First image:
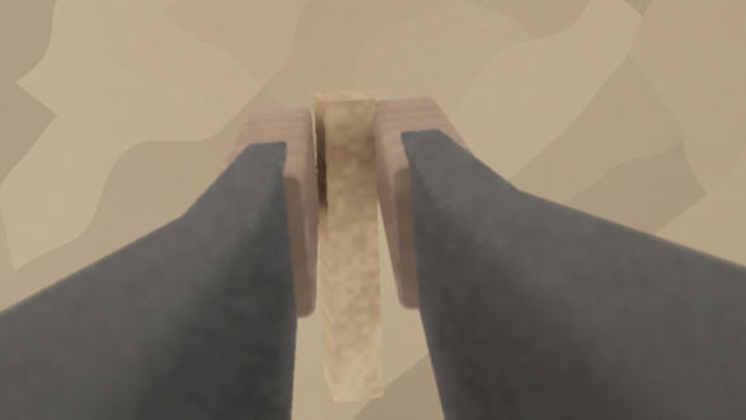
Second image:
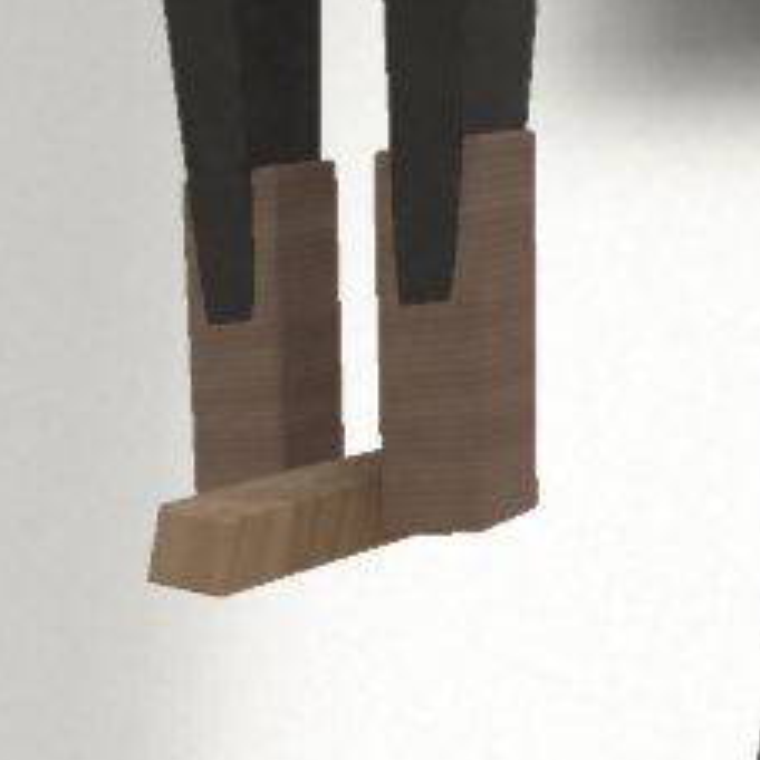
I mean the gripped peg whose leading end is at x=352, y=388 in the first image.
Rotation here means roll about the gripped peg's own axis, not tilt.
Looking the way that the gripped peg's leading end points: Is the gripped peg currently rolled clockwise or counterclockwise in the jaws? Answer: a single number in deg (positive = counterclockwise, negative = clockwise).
12

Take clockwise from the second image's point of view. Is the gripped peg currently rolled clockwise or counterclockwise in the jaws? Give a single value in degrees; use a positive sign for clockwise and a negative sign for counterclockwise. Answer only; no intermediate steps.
12
